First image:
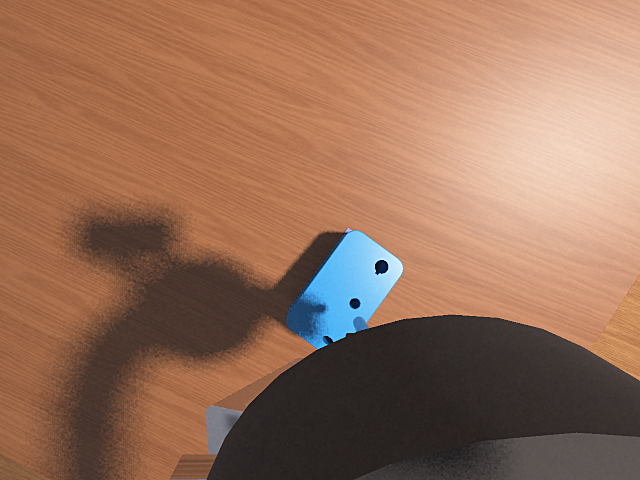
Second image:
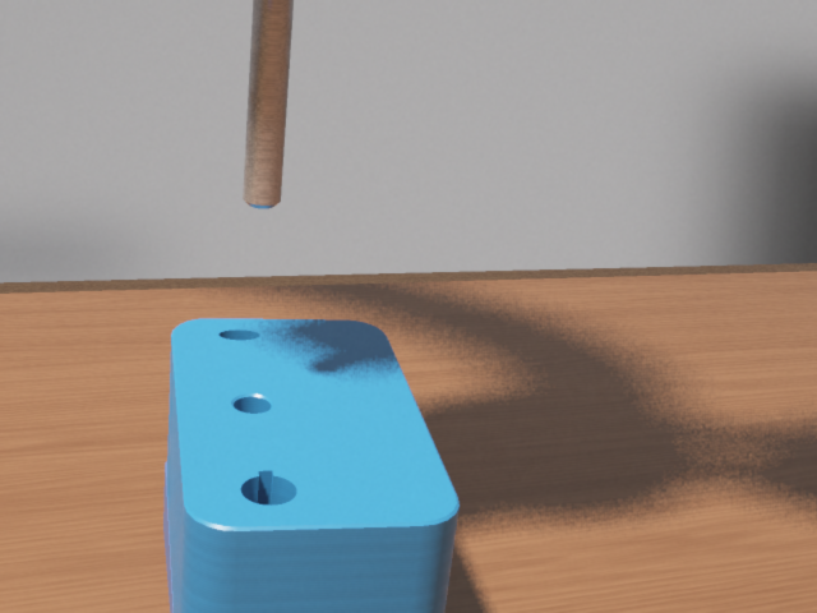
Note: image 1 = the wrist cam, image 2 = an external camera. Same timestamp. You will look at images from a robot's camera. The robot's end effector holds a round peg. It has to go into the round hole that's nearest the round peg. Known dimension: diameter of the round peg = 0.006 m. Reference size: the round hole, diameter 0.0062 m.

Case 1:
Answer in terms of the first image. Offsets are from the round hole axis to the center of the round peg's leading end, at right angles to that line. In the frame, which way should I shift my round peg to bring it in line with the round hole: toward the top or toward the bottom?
top

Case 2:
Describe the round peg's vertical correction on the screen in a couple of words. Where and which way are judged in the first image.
Move it up

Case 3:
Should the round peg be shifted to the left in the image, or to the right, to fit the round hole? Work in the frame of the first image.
It should be shifted to the right.
